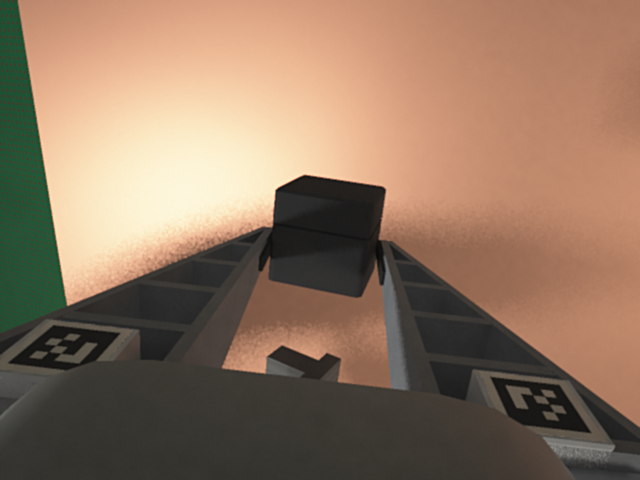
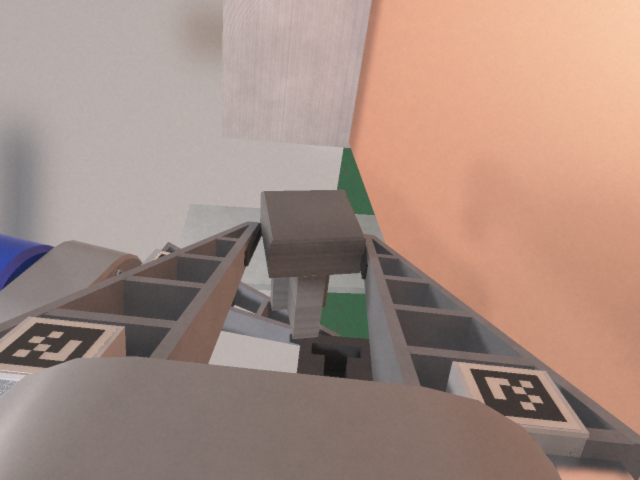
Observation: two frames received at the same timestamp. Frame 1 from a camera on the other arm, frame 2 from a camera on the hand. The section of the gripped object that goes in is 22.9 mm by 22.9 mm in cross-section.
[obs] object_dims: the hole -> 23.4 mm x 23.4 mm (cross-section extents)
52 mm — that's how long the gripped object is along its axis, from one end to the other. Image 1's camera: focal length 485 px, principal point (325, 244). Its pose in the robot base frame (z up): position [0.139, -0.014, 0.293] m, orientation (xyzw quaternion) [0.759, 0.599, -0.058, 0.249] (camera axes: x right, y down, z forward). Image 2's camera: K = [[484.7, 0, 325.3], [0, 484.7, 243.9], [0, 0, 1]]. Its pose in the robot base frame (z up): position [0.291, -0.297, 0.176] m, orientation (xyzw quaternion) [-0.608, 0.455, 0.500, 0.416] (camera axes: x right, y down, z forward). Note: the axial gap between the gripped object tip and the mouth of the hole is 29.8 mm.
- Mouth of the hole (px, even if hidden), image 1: (324, 272)
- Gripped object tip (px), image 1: (300, 361)
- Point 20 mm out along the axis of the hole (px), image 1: (319, 319)
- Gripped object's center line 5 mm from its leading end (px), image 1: (298, 372)
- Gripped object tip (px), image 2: (301, 317)
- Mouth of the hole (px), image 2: (335, 364)
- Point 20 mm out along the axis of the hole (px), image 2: (339, 333)
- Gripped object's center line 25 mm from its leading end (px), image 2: (305, 271)
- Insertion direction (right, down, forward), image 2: [-0.07, 0.80, 0.59]
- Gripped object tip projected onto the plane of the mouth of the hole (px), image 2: (298, 364)
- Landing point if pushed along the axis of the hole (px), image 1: (307, 287)

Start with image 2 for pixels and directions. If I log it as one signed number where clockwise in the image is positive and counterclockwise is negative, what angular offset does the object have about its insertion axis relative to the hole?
-14°

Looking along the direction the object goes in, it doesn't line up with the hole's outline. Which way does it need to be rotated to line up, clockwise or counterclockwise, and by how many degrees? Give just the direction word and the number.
clockwise 14

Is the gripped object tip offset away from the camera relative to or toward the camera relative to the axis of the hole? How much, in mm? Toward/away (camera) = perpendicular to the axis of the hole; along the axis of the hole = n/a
2 mm toward

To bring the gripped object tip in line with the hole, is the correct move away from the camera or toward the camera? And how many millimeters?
2 mm away

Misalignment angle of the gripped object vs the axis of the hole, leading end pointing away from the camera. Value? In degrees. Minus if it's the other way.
1

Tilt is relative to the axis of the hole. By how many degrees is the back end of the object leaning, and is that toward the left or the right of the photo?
2°, toward the right.

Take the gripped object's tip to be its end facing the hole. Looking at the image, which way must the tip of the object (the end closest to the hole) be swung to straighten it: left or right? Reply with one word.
right

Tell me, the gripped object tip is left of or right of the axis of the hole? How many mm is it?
17 mm left

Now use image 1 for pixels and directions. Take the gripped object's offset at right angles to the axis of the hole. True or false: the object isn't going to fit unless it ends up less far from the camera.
False

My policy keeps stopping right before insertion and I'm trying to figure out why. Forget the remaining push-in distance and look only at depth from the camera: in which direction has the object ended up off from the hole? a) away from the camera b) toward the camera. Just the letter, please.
b

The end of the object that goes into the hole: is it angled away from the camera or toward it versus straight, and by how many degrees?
Toward the camera, 2°

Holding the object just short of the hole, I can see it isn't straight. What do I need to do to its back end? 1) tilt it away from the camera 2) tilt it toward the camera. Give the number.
2
